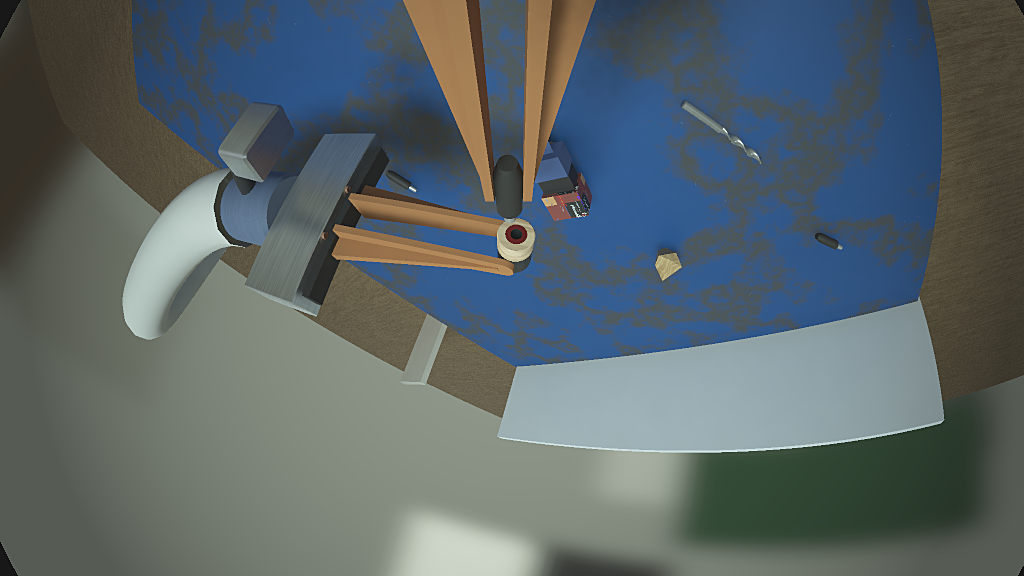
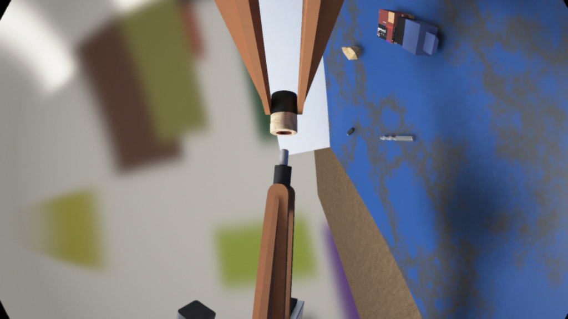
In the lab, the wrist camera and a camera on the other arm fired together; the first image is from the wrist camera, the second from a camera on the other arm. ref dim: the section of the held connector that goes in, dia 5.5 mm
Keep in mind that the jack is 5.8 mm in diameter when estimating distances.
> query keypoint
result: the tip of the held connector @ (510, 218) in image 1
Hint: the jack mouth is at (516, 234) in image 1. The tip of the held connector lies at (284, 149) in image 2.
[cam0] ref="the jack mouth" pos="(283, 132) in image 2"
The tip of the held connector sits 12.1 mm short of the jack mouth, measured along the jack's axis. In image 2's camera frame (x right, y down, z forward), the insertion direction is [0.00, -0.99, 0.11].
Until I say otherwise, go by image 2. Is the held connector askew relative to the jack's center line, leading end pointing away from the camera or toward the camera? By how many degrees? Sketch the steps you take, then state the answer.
If it were straight, the held connector would be seen about 80° from end-on
It's seen about 79° from end-on
Its tail end leans 80 - 79 = 1° toward the camera, so its leading end points away from the camera
=> away, 1°
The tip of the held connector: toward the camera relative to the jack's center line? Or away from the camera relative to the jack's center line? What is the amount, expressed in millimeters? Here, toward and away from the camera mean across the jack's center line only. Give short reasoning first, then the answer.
Image 2: leading end at (284, 149), jack at (283, 132)
Image 1: leading end at (510, 218), jack at (516, 234)
Let g be the gap along the axis, d the offset away from image 2's camera, and s the offset to the right in image 2
s ≈ 0.6 mm
In image 2 it looks 10.8 mm out along the axis: 0.97 g + 0.25 d = 10.8
In image 1 it looks -3.5 mm across the axis (right is positive): 0.98 d + 0.2 s = -3.5
Solving: g = 12.1 mm, d = -3.7 mm
=> toward, 3.7 mm
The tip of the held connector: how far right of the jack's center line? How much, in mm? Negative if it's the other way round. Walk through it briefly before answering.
Leading end at (284, 149), jack at (283, 132)
Gap along the axis ≈ 12.1 mm
Pushed straight in, it lands at (284, 131)
Its miss has a component of 1.0 px right
Scale that way ≈ 1.49 px/mm
Offset = 1.0 / 1.49 = 0.7 mm
=> 0.7
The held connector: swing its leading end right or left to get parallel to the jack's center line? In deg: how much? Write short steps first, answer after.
Leading end at (284, 149)
20 mm back along its center line: (282, 180)
If it were straight, that would be at (284, 180)
The difference has a component of 2.5 px left
At about 1.56 px/mm, that's 2.5 / 1.56 = 1.6 mm
Its tail end leans asin(1.6 / 20) = 5° that way, so its leading end points right
=> left, 5°
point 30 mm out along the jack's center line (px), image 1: (519, 200)
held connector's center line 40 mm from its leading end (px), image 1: (507, 170)
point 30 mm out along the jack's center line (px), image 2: (283, 177)
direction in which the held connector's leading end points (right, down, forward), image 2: [0.08, -0.99, 0.14]
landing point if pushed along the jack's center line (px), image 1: (509, 231)
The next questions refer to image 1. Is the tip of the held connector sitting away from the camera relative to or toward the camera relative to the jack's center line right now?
away
